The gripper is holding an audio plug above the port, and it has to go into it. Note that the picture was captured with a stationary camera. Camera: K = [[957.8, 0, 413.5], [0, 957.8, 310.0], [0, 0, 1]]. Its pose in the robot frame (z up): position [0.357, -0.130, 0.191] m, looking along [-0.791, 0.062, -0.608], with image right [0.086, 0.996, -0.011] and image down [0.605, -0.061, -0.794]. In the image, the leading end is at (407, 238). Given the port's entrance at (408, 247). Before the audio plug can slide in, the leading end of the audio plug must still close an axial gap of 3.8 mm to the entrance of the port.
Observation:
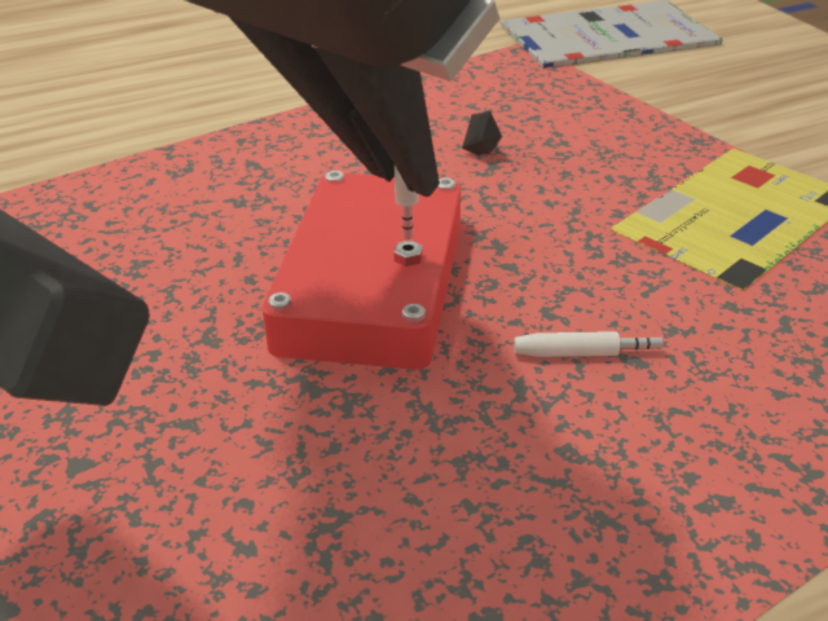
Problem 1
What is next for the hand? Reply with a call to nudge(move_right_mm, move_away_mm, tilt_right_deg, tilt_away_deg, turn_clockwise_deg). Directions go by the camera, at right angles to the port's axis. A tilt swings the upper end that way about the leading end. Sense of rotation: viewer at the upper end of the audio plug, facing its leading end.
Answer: nudge(0.1, 0.2, 0, 0, 0)
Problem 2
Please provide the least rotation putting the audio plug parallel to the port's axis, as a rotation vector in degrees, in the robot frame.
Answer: [0, 0, 0]
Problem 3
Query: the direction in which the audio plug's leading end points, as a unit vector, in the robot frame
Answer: [0.00, 0.00, -1.00]
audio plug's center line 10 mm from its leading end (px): (407, 211)
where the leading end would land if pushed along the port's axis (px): (407, 248)
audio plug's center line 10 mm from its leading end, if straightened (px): (407, 211)
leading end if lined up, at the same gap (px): (408, 237)
